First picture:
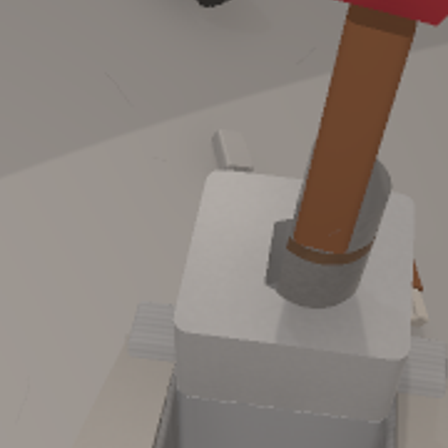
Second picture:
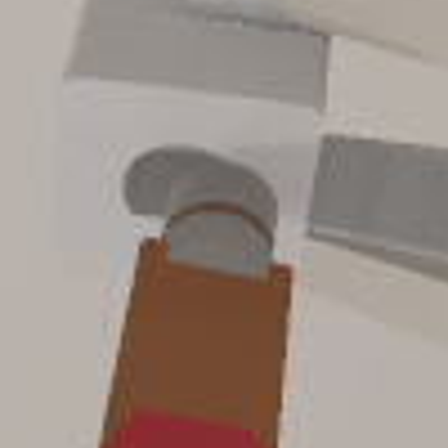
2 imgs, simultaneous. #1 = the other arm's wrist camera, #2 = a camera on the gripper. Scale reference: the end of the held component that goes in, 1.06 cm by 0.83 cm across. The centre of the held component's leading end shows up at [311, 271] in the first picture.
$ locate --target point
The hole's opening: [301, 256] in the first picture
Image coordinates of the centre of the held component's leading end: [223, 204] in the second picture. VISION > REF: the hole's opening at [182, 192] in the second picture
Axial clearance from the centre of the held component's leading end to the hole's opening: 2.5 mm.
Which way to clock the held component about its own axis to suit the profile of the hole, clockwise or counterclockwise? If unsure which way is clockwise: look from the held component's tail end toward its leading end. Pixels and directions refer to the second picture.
counterclockwise
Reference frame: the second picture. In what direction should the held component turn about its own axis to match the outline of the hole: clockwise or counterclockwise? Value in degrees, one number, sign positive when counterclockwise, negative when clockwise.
+5
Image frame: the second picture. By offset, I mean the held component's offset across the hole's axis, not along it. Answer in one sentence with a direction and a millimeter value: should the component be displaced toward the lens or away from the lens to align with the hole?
It should be displaced 1.3 mm away from the lens.
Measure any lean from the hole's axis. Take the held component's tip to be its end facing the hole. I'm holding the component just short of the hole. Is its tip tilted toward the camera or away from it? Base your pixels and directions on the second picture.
Away from the camera.
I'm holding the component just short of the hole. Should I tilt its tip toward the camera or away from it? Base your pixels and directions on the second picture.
Toward the camera.
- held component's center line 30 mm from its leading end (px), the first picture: [373, 44]
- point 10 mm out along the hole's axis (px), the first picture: [310, 193]
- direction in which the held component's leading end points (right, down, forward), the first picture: [-0.14, 0.48, 0.87]
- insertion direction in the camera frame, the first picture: [-0.06, 0.49, 0.87]
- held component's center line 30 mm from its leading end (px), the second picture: [194, 405]
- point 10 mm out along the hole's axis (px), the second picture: [171, 257]
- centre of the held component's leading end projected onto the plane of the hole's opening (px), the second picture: [225, 188]
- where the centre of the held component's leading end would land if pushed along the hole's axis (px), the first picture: [309, 286]
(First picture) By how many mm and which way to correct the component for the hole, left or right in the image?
1.2 mm left
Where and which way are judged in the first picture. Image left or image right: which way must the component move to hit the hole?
Image left
